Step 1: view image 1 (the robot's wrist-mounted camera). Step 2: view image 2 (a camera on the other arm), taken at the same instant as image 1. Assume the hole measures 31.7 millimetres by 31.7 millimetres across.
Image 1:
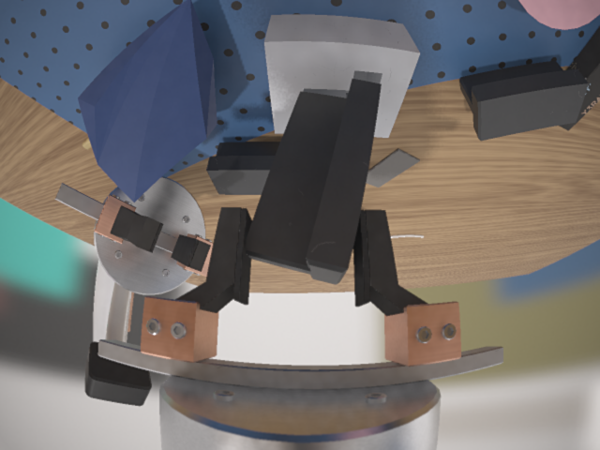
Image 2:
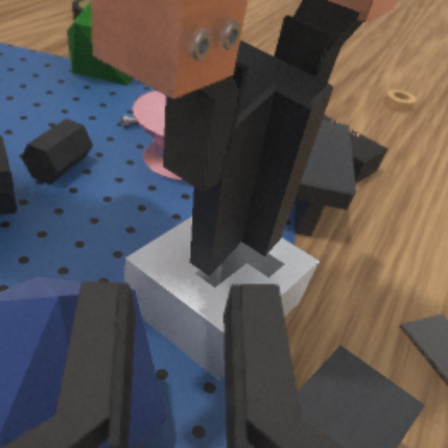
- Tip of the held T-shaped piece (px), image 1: [338, 102]
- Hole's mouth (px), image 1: [339, 98]
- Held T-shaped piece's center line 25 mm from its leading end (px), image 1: [325, 150]
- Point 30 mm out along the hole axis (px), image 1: [345, 151]
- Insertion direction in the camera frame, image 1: [0.02, -0.93, 0.38]
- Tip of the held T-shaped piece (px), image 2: [224, 245]
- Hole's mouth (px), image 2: [230, 261]
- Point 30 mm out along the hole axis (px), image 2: [247, 198]
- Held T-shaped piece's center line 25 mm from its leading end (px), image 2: [231, 202]
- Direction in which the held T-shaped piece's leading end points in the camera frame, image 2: [0.00, 0.45, 0.89]
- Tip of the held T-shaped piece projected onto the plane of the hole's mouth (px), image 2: [220, 258]
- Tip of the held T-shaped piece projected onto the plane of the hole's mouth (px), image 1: [337, 92]
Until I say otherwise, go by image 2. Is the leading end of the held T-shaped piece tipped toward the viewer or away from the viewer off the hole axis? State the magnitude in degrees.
14° away
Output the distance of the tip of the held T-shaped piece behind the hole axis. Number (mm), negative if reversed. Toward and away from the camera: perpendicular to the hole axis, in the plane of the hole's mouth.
0.4
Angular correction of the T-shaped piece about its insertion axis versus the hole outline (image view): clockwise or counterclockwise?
clockwise
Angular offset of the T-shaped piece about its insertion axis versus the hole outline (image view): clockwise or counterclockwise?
counterclockwise
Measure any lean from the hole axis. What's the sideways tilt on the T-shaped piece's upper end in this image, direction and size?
Left, 3°
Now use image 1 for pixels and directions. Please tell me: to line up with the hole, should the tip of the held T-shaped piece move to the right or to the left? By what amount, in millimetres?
0.8 mm right
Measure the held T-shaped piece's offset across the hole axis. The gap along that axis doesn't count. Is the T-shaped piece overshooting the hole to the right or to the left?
left
